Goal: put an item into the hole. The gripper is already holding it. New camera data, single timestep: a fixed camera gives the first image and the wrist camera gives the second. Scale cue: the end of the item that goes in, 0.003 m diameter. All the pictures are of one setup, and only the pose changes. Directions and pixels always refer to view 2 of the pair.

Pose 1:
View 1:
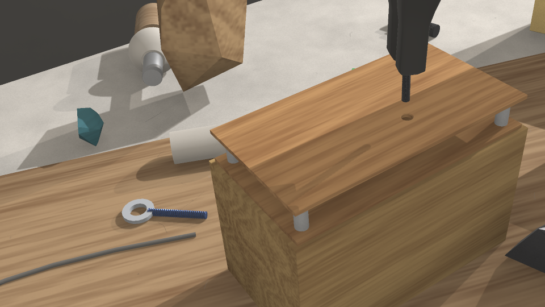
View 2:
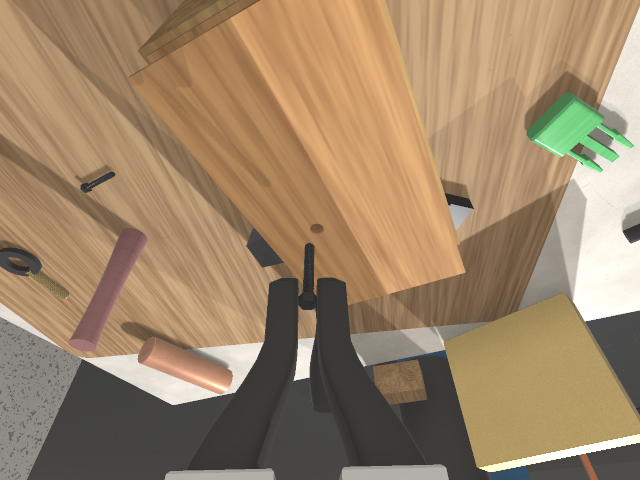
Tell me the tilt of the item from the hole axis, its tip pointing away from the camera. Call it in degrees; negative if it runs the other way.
2
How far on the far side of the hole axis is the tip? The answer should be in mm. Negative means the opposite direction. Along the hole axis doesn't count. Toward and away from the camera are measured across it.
-1
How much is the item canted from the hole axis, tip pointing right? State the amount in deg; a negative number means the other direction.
1
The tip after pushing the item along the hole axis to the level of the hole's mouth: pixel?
(309, 225)

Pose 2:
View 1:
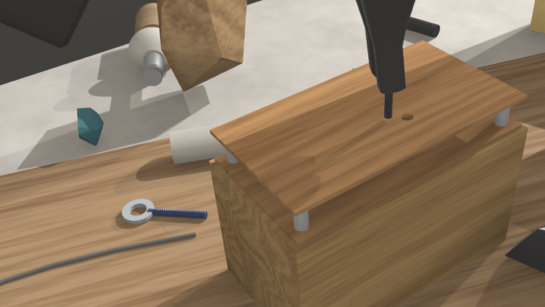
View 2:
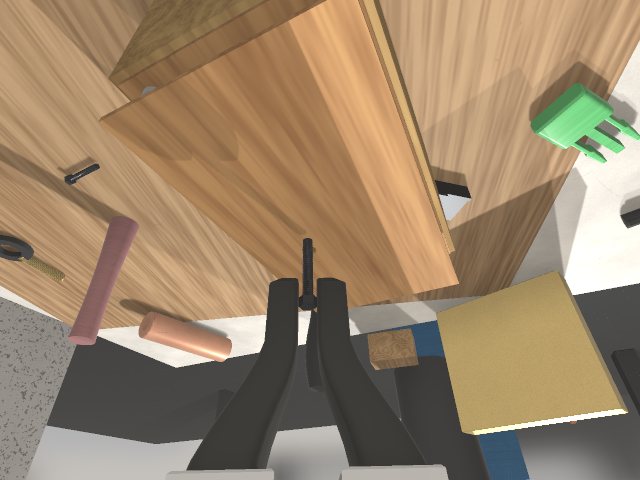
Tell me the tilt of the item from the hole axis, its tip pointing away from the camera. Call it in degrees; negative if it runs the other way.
0
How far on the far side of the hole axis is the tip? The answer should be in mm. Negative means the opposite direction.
-7
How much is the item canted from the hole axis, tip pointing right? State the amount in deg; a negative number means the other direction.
0
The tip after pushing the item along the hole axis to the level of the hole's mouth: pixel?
(307, 237)

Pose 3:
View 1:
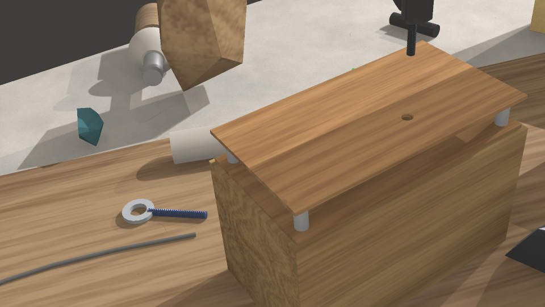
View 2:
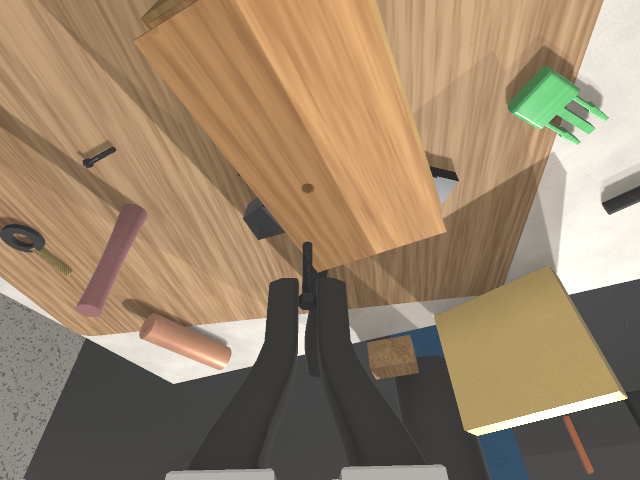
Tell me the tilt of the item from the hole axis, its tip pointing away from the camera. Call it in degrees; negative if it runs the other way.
0
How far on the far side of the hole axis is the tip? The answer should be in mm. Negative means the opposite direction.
0
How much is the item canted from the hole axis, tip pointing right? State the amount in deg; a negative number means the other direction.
0
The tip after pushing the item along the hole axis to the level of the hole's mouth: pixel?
(307, 188)

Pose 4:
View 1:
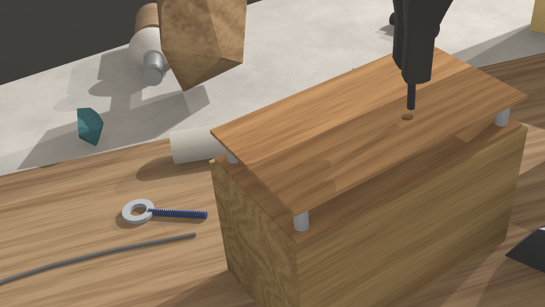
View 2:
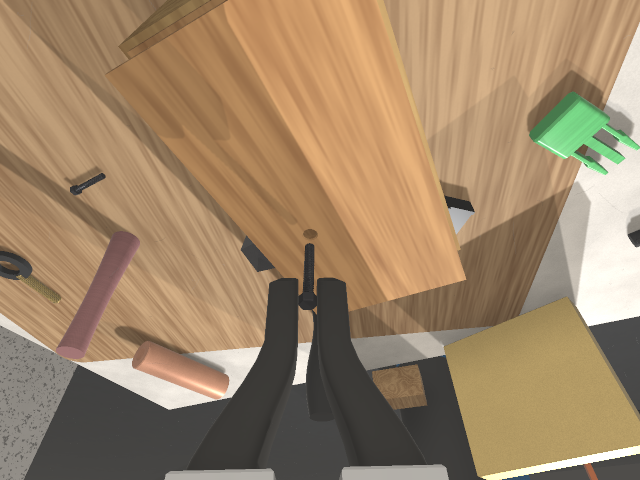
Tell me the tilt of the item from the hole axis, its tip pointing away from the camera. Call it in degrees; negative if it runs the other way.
2
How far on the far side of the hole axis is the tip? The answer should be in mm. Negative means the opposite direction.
1
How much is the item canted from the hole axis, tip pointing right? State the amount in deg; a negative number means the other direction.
1
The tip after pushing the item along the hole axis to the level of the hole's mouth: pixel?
(309, 237)

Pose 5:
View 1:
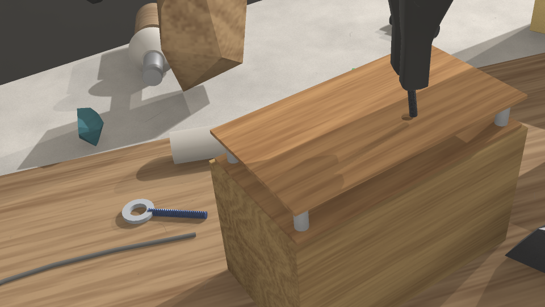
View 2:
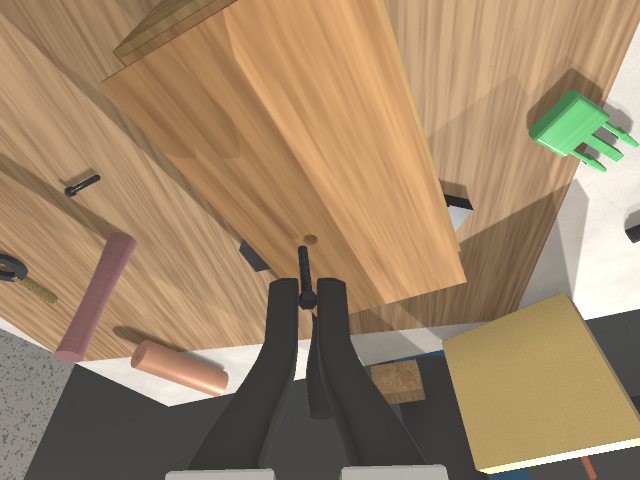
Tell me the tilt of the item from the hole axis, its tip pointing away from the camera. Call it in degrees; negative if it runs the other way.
6
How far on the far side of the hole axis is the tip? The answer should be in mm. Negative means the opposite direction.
2
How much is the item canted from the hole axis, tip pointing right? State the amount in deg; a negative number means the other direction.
-4
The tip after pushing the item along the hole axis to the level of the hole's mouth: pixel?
(302, 244)

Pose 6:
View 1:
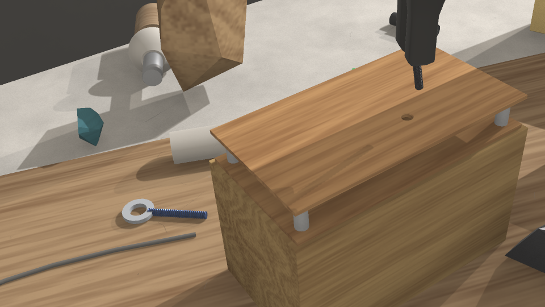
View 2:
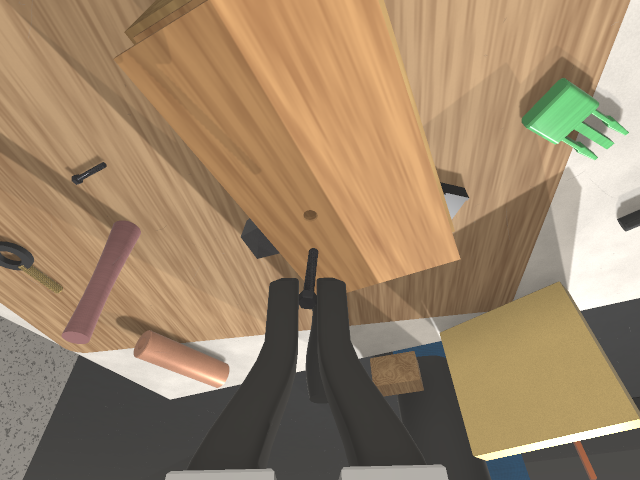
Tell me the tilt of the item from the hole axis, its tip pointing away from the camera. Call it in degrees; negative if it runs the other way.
10
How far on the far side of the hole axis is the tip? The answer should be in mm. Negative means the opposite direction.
4
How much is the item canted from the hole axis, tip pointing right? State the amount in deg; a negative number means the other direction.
5
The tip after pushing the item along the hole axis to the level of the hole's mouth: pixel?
(313, 225)
